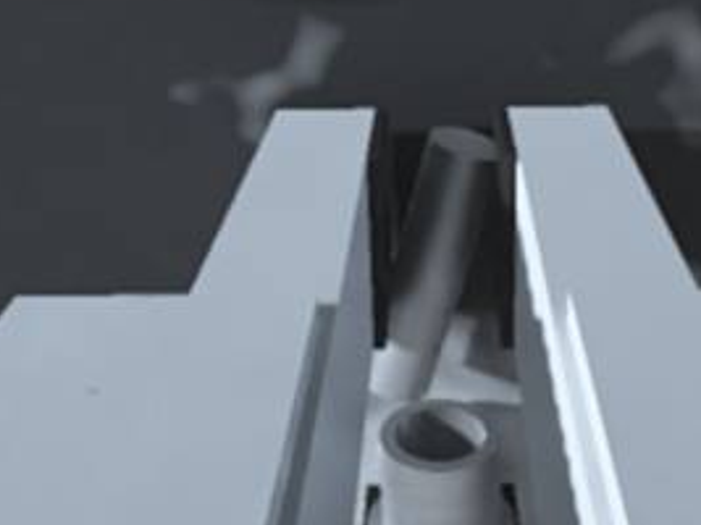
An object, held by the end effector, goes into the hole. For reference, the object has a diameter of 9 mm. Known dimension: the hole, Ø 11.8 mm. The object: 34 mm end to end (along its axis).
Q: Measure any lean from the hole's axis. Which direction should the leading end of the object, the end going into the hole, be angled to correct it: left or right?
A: right
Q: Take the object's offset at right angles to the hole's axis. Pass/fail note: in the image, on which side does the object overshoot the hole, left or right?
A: Left
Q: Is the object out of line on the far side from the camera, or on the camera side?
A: On the far side from the camera, 1.4 mm.
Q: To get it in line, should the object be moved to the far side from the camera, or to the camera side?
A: To the camera side, 1.4 mm.
